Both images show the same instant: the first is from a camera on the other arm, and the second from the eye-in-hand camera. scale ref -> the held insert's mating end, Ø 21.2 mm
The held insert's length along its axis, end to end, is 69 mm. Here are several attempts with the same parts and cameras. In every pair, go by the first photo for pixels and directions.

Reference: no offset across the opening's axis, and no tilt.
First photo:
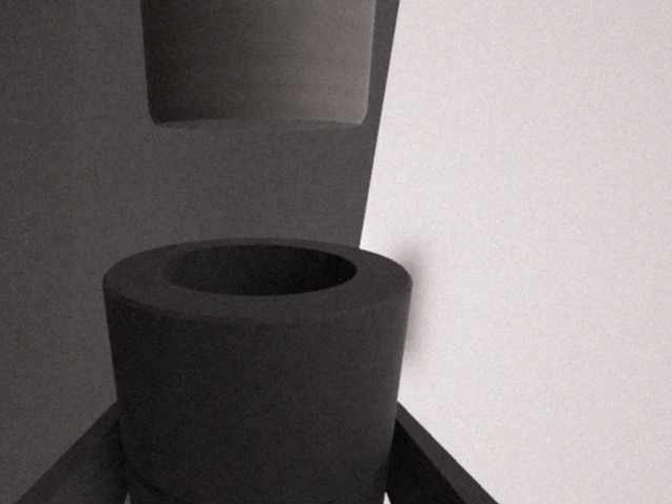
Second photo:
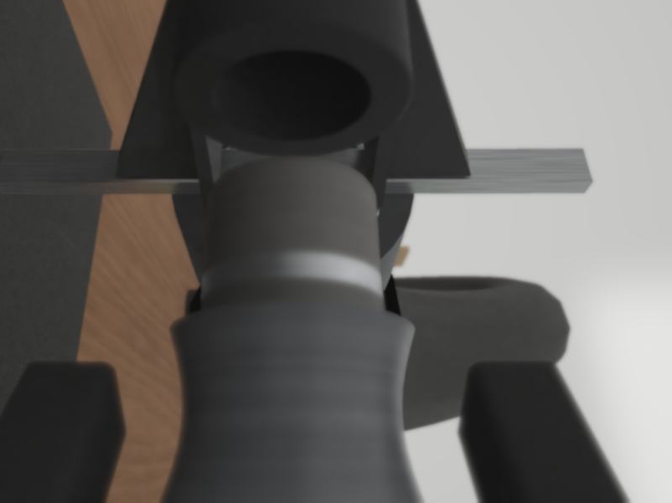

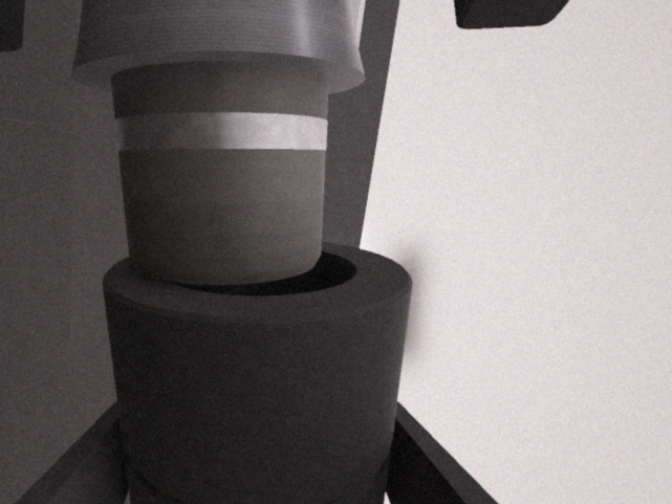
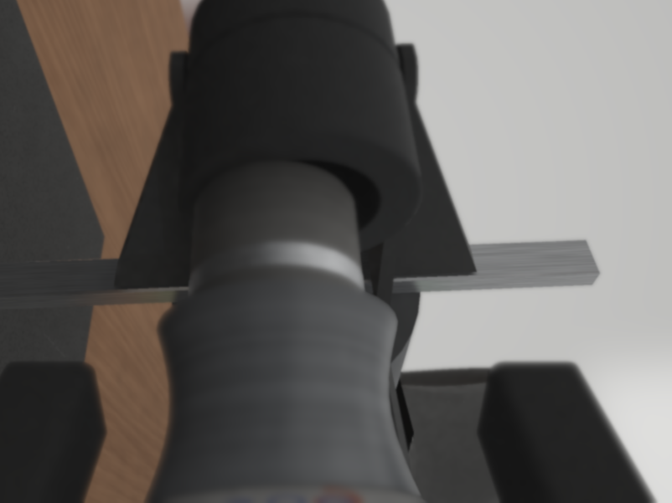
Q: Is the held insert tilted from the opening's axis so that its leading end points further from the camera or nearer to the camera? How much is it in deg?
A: 1 degree nearer

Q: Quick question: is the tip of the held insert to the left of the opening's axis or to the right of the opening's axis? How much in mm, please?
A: 3.5 mm left

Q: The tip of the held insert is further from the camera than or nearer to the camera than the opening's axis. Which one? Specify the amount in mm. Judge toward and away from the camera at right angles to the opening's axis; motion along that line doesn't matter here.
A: 1.1 mm further

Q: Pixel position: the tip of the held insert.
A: (226, 260)

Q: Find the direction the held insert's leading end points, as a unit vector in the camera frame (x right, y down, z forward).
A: [0.00, 0.95, 0.32]
